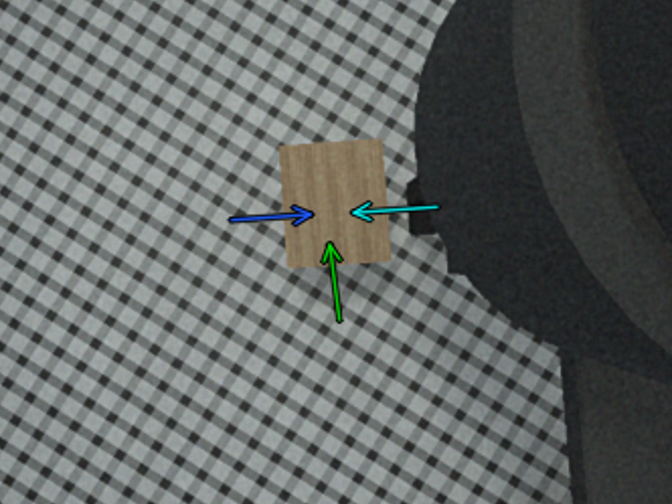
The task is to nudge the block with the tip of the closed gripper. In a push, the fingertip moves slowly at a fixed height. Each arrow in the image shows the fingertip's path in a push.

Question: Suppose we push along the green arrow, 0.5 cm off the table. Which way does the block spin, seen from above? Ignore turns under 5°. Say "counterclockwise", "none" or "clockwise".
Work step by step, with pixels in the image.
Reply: The push goes from [339, 320] to [329, 244].
In the image, it goes mostly up.
The center of mass is at [329, 209]. Projected to the push's height, it's at [325, 214].
The push's line passes through the center of mass.
Pushing up, through the center of mass, slides it with almost no turn.
Answer: none
